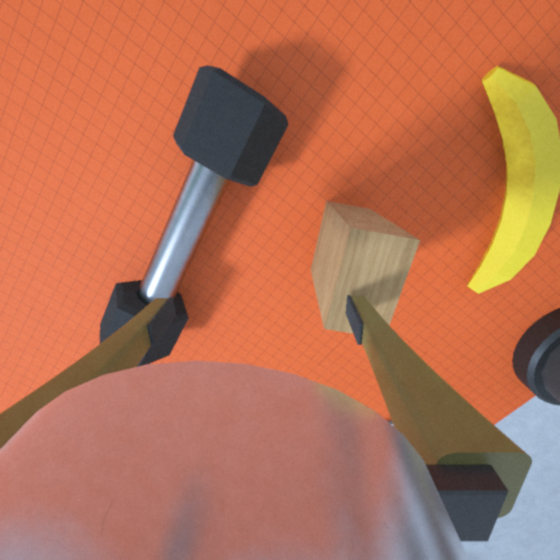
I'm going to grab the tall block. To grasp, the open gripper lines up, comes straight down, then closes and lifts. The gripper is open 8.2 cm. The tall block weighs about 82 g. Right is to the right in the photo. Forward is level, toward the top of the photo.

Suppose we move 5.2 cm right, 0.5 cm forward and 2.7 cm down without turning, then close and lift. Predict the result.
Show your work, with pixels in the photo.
Open fingertips: (283, 275) and (432, 273)
Their height above the table: 5.9 cm
Way in: clear.
The fingers overlap it by 2.5 cm from their tips.
Width at the pads: 3.3 cm
Once gripped, the pads press on it about 5° from head-on.
Weight: about 82 g
Center of mass: (350, 259), 0.4 cm horizontally from the middle of where it's gripped
The pads can hold that.
Answer: It's held firmly, and lifts cleanly.

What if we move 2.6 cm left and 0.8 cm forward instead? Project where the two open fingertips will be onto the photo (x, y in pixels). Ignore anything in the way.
(117, 291) and (291, 289)

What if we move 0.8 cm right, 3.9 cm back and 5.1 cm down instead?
(219, 322) and (339, 320)
